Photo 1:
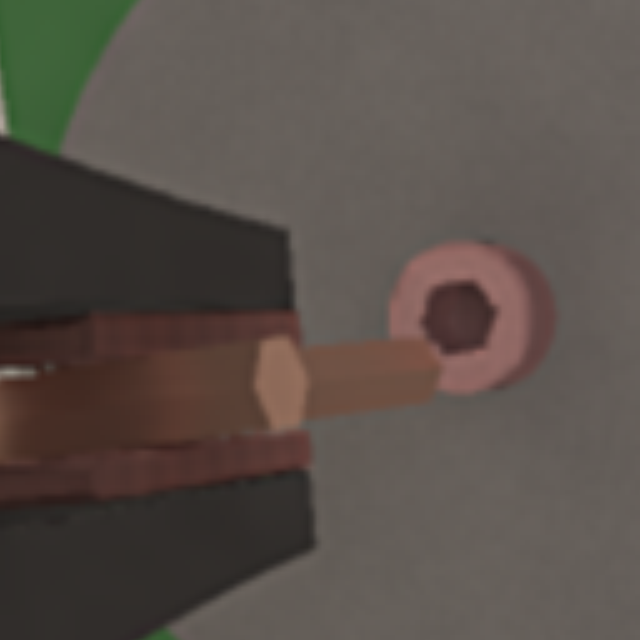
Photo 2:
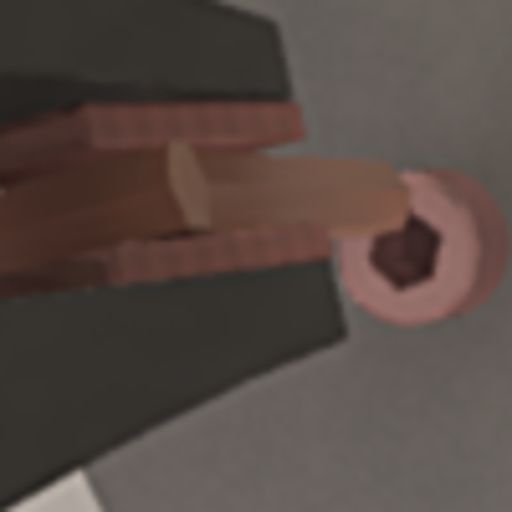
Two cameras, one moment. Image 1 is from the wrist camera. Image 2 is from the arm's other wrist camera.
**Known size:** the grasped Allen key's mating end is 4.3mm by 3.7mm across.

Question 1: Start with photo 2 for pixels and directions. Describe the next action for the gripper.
Tilt the grasped Allen key's back end 8° farther from the camera, pivoting on its tip. Roll it 3° counterclockwise, as seen from its back end. Move the grasped Allen key 3 mm down in the image and 1 mm farther from the camera. Then slide it straight in.
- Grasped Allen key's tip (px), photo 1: (412, 371)
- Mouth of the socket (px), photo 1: (458, 317)
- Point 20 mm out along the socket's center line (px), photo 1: (330, 319)
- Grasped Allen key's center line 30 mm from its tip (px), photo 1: (102, 407)
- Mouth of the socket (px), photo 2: (403, 249)
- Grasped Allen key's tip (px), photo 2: (378, 199)
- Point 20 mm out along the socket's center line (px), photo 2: (243, 276)
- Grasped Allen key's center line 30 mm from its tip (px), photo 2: (183, 198)
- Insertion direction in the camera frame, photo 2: [0.28, -0.01, 0.96]
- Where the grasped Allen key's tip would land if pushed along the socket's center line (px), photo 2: (413, 195)
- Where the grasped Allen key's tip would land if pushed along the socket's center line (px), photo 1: (440, 369)
